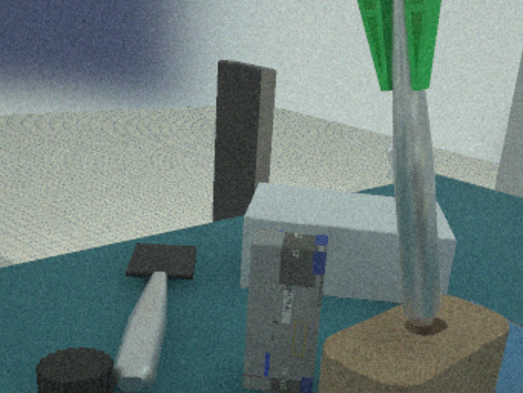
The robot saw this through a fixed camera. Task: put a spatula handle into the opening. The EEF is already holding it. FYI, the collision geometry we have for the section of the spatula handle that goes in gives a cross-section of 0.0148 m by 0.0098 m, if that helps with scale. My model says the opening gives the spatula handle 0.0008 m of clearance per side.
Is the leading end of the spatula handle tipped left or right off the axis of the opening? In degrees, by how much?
right, 12 degrees

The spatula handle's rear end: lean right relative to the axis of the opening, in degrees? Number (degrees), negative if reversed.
-12

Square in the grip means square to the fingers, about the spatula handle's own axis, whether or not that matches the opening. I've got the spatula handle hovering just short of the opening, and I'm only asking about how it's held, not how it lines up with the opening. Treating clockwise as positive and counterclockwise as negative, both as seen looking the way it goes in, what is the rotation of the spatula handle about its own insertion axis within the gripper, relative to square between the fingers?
-14°

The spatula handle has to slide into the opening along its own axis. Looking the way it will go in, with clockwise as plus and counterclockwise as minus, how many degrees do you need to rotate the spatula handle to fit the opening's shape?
+14°

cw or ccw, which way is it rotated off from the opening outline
ccw

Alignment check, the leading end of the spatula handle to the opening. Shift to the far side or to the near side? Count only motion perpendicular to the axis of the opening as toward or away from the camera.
far side

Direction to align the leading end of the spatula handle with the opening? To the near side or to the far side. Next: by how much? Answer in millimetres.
far side, 8.9 mm

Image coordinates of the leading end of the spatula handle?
(423, 320)

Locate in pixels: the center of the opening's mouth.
(426, 325)

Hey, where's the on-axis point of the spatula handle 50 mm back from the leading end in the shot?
(413, 156)

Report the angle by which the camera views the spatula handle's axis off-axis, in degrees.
66 degrees

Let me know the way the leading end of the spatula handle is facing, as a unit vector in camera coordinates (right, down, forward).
[0.09, 0.93, 0.36]

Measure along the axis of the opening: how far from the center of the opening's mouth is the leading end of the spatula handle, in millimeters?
5.4 mm

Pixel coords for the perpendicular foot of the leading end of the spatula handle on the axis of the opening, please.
(428, 310)

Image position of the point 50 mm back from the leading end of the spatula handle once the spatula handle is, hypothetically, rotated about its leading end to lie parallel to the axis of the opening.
(451, 158)
